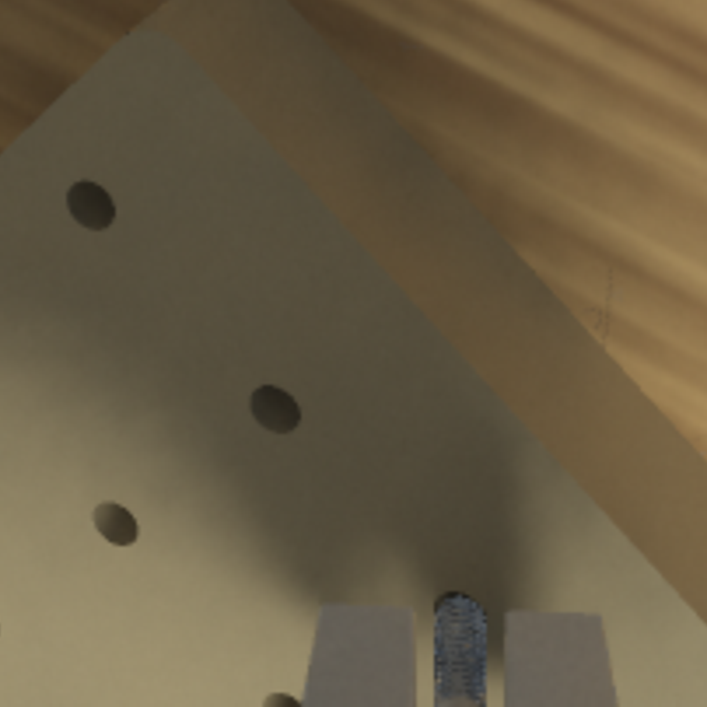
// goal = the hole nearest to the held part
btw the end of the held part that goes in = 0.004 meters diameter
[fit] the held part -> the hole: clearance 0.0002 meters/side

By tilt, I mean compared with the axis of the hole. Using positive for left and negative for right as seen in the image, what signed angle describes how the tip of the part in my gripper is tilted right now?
14.9°

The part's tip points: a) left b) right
a

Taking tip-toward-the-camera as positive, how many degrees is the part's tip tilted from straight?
-7.8 degrees

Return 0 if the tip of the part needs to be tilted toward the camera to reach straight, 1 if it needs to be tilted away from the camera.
0

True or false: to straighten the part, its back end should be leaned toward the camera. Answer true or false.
false
